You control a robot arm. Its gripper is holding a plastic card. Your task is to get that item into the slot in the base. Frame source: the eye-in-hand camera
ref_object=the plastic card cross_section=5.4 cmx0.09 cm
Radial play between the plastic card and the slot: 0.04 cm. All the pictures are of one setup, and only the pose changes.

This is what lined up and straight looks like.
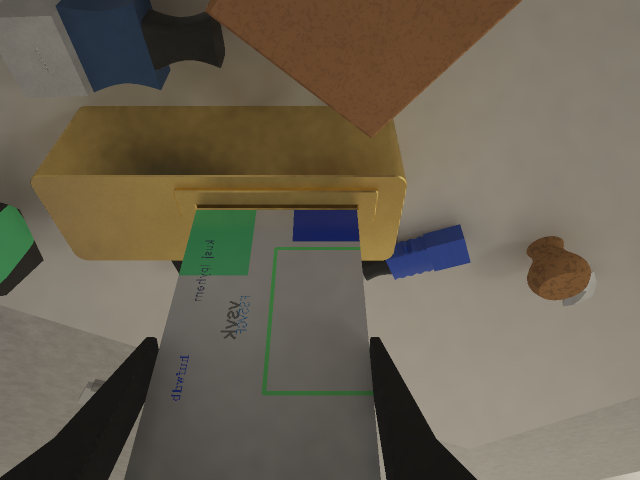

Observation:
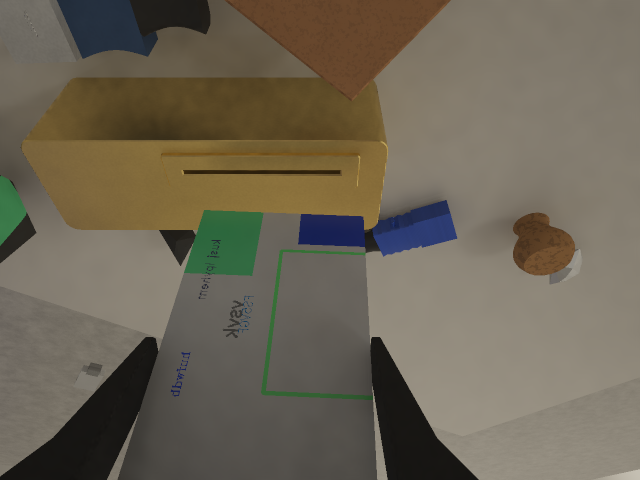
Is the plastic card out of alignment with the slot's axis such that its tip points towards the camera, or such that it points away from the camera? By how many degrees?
1° away
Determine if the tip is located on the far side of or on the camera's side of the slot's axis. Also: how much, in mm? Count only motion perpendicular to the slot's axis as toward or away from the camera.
5.6 mm to the far side
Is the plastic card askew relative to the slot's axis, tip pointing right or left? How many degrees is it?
2° right
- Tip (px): (283, 213)

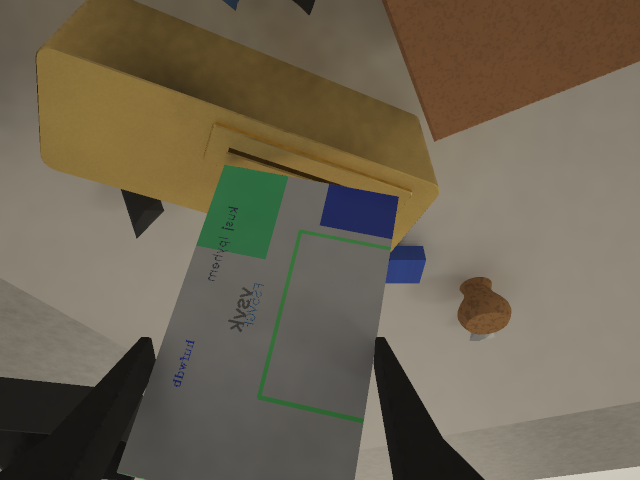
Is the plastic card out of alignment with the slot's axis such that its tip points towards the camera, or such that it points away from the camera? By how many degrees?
19° towards
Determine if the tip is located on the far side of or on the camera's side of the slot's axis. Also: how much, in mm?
4.4 mm to the camera's side
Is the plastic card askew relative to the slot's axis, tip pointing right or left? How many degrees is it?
12° right
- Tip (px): (310, 180)

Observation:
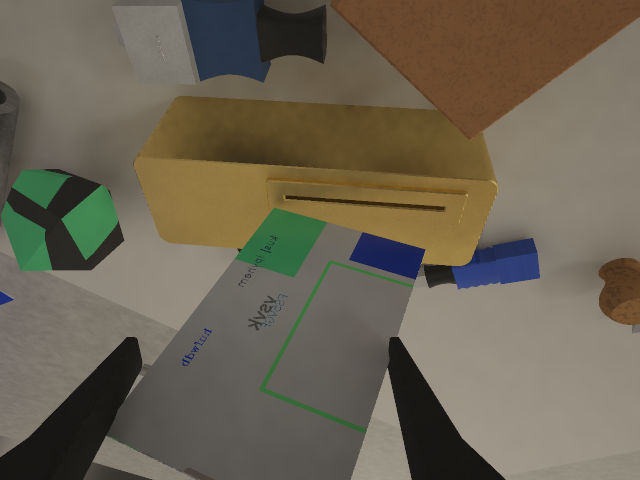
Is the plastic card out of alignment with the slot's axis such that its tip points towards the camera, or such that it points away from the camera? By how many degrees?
4° away
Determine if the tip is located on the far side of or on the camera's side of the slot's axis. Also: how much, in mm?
3.8 mm to the far side
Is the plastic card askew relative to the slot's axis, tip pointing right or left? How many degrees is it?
16° right
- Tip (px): (346, 228)

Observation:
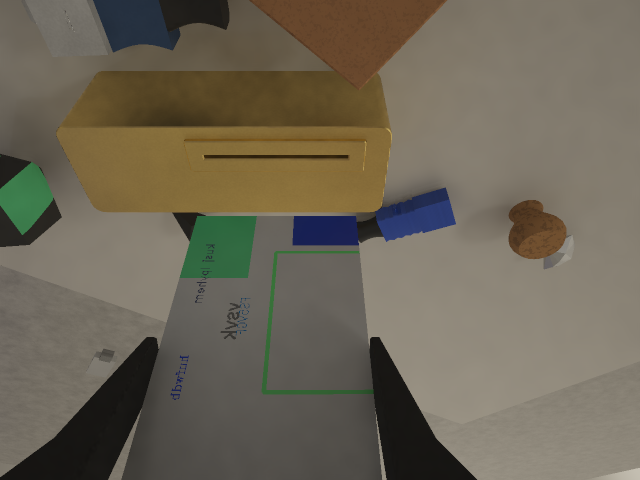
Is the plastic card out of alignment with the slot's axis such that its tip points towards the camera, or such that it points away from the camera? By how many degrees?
3° away
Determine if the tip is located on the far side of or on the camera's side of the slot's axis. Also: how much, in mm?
3.2 mm to the far side
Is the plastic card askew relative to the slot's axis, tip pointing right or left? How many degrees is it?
0°
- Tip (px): (276, 216)

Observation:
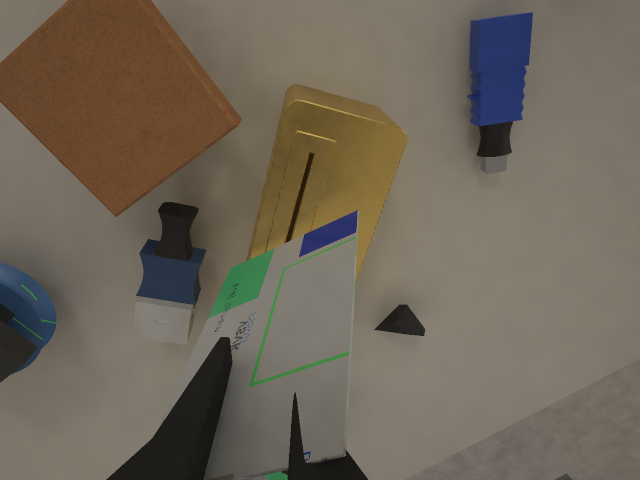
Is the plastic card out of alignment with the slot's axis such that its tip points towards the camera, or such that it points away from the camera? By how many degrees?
7° towards
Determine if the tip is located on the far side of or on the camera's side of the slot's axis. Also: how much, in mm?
3.6 mm to the far side
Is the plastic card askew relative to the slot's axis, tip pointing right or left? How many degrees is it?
9° right
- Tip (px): (291, 241)

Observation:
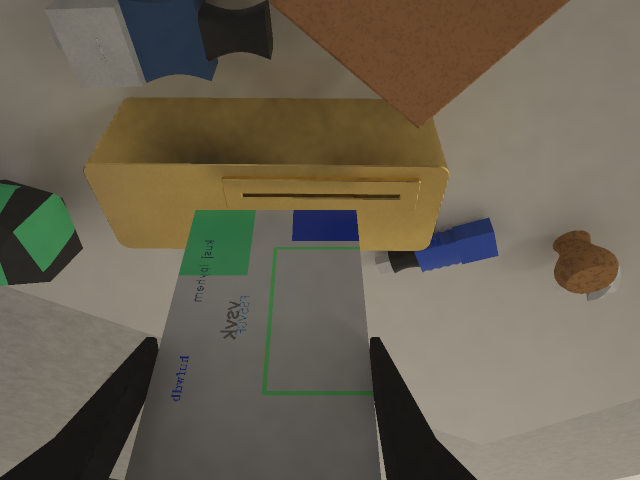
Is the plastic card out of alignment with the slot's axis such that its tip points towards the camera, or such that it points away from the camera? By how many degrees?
0°
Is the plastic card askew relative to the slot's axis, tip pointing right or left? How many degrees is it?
1° left
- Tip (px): (276, 210)
